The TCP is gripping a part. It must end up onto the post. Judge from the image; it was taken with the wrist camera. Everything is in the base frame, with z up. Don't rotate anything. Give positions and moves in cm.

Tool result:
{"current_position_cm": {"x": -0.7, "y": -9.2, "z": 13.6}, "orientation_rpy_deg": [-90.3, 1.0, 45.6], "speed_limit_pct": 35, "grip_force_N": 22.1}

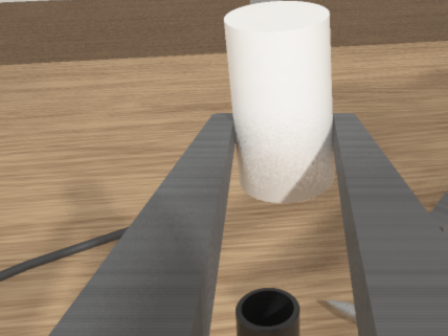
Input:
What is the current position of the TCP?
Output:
{"x": -0.7, "y": -9.2, "z": 13.6}
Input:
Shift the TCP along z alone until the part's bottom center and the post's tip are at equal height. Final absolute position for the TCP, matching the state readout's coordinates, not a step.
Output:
{"x": -0.7, "y": -9.2, "z": 11.2}
